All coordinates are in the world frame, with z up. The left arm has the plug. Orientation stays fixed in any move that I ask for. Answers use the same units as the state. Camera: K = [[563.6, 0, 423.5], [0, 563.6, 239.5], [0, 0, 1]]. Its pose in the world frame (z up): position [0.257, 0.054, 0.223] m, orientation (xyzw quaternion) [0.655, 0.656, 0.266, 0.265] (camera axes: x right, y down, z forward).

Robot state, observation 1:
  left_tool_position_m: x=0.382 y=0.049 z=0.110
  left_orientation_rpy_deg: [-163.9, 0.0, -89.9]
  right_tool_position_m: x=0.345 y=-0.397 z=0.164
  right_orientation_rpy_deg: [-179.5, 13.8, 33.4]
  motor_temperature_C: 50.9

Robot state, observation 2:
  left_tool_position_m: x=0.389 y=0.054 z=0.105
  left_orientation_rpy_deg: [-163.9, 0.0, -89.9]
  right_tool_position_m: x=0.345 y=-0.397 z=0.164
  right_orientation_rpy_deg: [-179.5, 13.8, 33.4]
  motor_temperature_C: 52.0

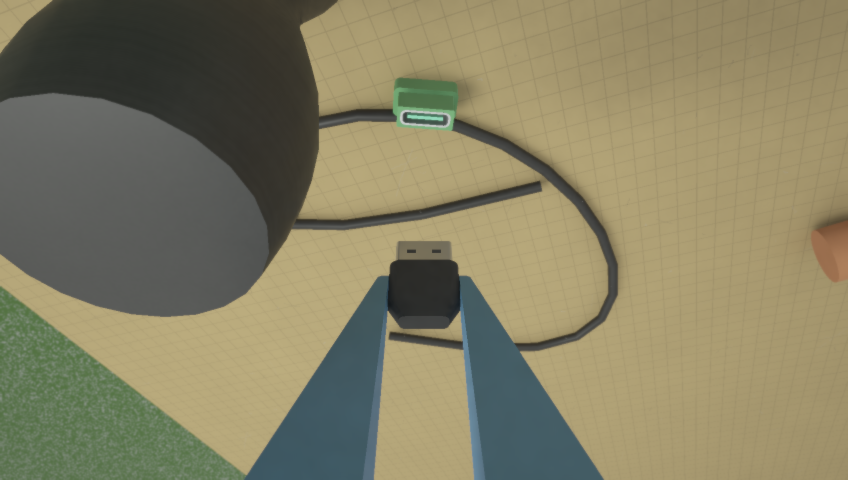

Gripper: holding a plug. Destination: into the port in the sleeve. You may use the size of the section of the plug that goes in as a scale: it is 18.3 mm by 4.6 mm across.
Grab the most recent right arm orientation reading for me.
[-179.5, 13.8, 33.4]

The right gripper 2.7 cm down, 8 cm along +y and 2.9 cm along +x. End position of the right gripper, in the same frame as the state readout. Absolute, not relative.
x=0.374 y=-0.317 z=0.137

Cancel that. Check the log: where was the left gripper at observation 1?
x=0.382 y=0.049 z=0.110
